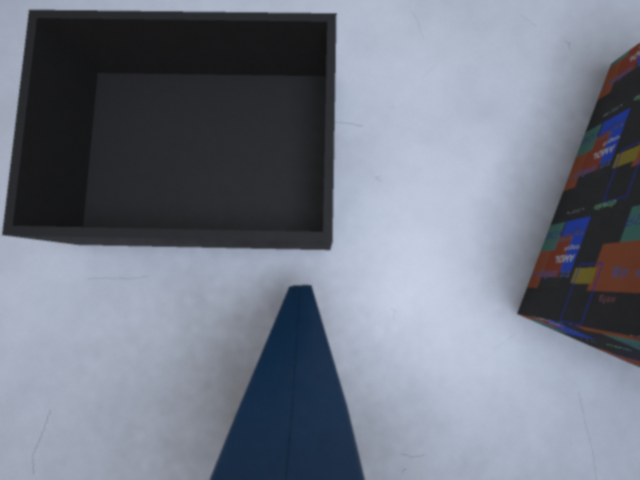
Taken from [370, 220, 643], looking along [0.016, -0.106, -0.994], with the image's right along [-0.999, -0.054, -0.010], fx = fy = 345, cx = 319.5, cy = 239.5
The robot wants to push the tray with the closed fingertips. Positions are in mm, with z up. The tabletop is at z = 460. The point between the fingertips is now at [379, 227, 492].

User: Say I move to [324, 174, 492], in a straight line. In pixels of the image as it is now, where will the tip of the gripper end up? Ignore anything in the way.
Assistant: [431, 179]

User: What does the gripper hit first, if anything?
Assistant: Nothing

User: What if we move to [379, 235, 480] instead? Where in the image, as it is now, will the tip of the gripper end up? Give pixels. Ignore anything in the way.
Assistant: [301, 307]

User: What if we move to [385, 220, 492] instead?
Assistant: [289, 273]

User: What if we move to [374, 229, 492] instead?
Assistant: [312, 296]

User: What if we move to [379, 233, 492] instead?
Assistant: [300, 305]

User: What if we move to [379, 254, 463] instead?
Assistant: [301, 342]

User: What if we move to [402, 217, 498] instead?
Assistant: [248, 264]
